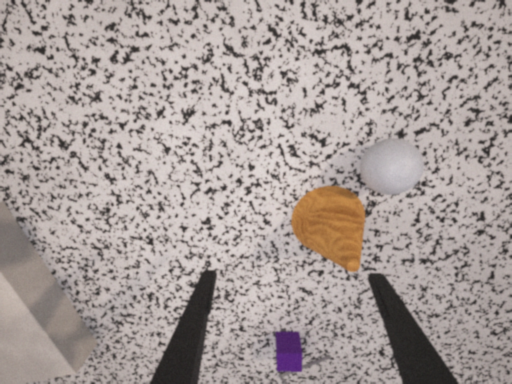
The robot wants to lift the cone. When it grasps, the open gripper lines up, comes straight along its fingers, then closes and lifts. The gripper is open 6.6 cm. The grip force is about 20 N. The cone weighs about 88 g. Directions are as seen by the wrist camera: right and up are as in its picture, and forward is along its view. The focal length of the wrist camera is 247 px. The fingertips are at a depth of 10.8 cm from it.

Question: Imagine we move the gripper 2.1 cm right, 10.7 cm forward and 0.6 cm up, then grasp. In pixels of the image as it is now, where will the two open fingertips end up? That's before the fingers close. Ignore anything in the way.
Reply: (260, 225) and (336, 226)

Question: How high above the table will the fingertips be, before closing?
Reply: 4.7 cm

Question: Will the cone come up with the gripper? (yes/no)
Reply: no

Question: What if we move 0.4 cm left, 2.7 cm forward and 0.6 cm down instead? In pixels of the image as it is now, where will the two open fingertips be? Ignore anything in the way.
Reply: (216, 266) and (338, 269)

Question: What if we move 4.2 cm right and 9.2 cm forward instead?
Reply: (285, 235) and (367, 236)

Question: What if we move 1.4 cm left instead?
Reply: (184, 272) and (336, 275)

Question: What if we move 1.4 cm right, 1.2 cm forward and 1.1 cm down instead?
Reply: (249, 286) and (386, 289)
